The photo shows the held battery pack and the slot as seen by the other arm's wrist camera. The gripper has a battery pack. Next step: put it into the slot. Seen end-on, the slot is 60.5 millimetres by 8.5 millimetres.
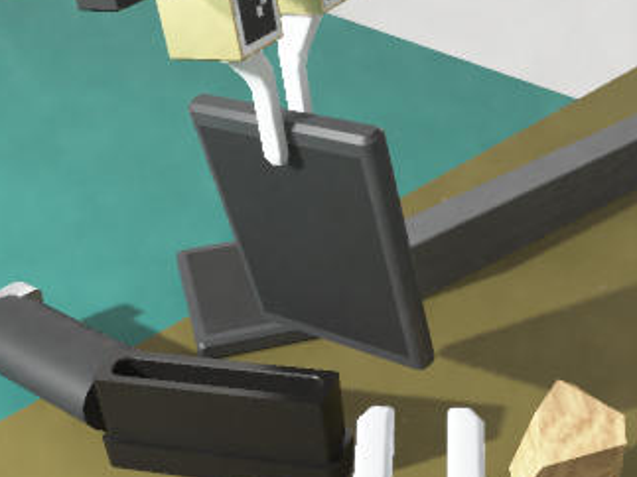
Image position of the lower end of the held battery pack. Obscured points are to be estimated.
[346, 339]
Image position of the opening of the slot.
[214, 375]
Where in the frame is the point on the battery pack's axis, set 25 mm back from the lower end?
[324, 266]
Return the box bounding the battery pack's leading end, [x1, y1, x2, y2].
[270, 312, 428, 368]
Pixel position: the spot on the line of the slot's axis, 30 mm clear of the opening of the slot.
[194, 280]
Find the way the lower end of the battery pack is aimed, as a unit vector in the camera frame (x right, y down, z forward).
[0.18, 0.70, 0.69]
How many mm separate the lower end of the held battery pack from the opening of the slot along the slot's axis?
3.3 mm
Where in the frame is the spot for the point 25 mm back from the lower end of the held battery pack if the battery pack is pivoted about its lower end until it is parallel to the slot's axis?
[337, 260]
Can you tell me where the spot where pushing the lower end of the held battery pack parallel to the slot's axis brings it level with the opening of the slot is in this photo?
[347, 349]
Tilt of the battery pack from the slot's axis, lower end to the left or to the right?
Right
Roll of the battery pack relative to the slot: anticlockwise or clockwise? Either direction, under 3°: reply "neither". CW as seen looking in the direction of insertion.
Clockwise
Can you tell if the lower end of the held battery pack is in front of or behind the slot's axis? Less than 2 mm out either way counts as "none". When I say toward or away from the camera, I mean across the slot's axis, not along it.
Behind
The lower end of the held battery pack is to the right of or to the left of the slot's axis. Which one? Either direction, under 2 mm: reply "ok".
Right
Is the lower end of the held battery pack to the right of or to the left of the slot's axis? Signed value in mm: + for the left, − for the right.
-37.3
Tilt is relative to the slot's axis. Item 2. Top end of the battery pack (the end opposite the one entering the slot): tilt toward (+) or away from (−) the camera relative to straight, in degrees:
4°
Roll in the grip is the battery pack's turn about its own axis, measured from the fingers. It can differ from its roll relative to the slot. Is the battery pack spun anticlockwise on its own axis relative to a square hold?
No
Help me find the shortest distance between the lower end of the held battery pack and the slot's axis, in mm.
37.5 mm
